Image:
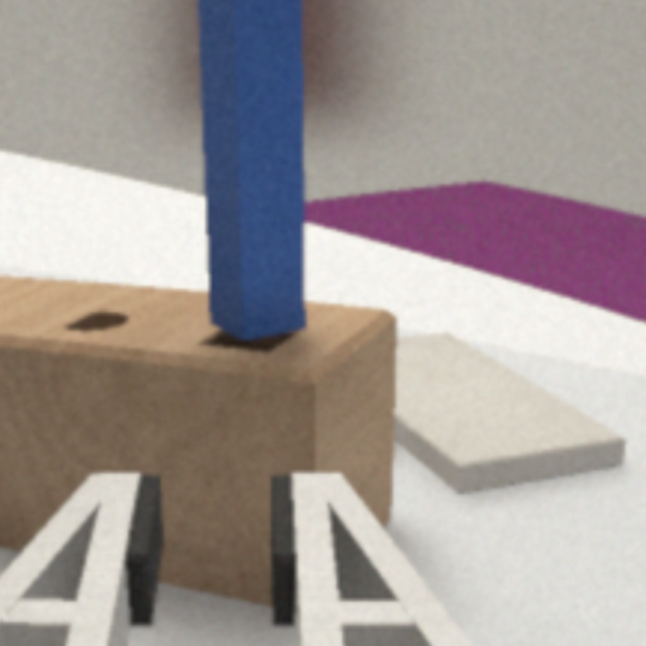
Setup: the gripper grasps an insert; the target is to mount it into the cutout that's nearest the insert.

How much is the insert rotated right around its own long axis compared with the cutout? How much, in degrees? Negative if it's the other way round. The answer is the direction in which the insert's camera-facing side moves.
-36
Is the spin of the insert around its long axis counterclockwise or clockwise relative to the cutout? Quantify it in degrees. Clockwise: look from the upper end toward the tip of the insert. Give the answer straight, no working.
Clockwise, 36°
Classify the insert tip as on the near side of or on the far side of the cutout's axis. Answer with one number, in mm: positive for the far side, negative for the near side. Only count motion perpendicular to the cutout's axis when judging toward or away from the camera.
2.8
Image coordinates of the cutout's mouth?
(249, 337)
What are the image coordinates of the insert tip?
(257, 325)
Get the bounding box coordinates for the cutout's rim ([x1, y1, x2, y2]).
[200, 324, 296, 351]
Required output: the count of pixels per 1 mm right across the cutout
5.4
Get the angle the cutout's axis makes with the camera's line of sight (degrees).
73°
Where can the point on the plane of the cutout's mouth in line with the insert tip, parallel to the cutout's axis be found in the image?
(257, 332)
